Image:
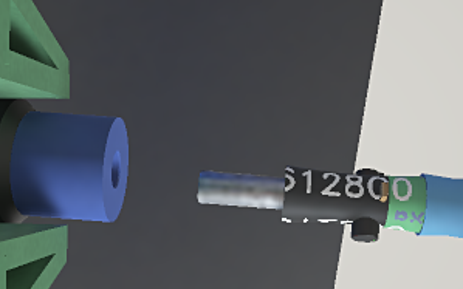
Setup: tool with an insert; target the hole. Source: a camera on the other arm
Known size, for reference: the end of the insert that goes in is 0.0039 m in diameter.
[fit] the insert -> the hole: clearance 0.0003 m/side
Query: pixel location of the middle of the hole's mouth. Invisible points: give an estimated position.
[116, 169]
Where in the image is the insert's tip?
[199, 186]
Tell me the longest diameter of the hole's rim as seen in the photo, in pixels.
35 px
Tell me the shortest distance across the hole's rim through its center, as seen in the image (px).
8 px
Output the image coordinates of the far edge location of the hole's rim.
[120, 170]
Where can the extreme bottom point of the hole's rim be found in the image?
[115, 187]
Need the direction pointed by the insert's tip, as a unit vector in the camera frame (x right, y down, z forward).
[-1.00, -0.08, 0.01]
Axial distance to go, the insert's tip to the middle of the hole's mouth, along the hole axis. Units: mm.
11.4 mm
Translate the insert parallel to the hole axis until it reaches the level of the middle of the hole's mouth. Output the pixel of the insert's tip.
[105, 179]
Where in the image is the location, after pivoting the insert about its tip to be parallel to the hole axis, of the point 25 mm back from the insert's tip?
[409, 201]
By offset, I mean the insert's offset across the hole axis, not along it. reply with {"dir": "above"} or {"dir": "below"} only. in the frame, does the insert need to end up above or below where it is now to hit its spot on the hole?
{"dir": "above"}
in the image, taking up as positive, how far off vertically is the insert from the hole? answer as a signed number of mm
-1.3 mm
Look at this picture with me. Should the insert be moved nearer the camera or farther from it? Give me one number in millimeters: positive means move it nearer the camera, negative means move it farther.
-5.1 mm
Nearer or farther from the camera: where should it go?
farther
